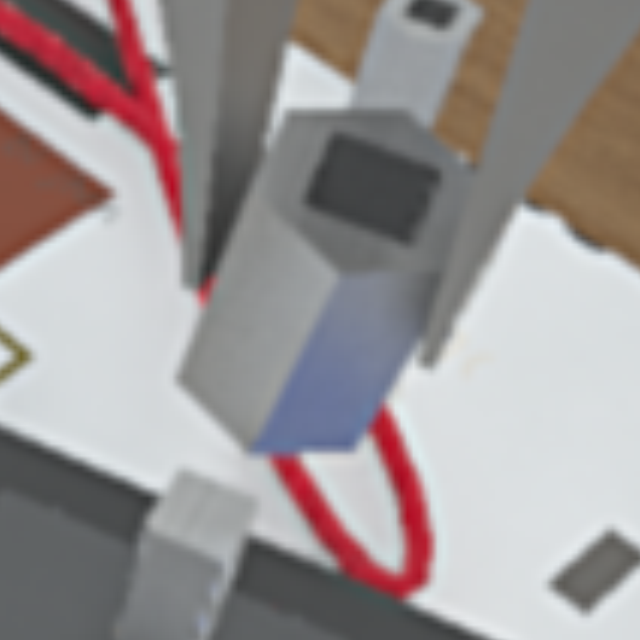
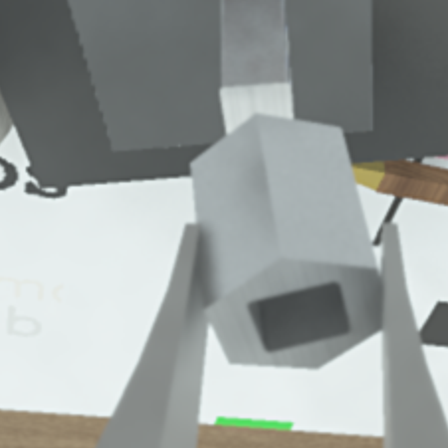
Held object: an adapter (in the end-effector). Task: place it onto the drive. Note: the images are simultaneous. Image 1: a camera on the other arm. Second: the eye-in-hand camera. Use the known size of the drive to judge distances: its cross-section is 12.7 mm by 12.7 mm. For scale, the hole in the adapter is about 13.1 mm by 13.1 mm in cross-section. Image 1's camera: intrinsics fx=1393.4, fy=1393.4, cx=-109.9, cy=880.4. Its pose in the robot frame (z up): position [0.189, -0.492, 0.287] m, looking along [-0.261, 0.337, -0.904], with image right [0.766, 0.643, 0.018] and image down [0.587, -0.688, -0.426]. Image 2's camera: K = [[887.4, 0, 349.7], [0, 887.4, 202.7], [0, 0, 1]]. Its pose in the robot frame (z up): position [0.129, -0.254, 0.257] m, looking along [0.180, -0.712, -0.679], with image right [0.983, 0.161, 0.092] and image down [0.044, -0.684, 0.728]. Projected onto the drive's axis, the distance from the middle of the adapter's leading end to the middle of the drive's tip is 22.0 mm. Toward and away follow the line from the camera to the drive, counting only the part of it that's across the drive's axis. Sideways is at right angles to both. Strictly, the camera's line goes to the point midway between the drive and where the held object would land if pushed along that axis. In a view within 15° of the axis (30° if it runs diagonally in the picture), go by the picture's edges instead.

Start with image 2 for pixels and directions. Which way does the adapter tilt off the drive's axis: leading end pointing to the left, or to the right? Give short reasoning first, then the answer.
Leading end at (274, 174)
20 mm back along its center line: (291, 268)
If it were straight, that would be at (279, 269)
The difference has a component of 12.5 px to the right
At about 6.78 px/mm, that's 12.5 / 6.78 = 1.8 mm
Its rear end leans asin(1.8 / 20) = 5° that way, so its leading end points to the left
So: Left
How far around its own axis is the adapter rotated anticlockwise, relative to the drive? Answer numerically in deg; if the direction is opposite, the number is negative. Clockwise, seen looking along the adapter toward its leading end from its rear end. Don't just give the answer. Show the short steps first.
Across its leading end, its midline runs from (202, 191) to (347, 157)
Matched to the drive, that would run from (200, 185) to (347, 163)
So it's rolled about 7° anticlockwise
So: 7
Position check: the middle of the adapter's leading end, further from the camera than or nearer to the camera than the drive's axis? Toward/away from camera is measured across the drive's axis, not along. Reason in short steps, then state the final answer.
Image 2: leading end at (274, 174), drive at (258, 111)
Image 1: leading end at (278, 379), drive at (203, 513)
Let g be the gap along the axis, d the offset away from image 2's camera, and s the offset to the right in image 2
s ≈ 2.4 mm
In image 2 it looks 10.2 mm out along the axis: 0.66 g + 0.76 d - 0.01 s = 10.2
In image 1 it looks 18.3 mm out along the axis: 0.67 g - 0.72 d - 0.17 s = 18.3
Solving: g = 21.9 mm, d = -5.6 mm
So: Nearer
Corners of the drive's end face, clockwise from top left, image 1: (180, 465), (262, 500), (226, 563), (143, 526)
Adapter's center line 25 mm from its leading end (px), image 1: (357, 219)
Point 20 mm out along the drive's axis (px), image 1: (237, 409)
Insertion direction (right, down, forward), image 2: [-0.09, -0.73, 0.68]
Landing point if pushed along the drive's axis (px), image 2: (270, 88)
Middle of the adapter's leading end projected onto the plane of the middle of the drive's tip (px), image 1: (236, 495)
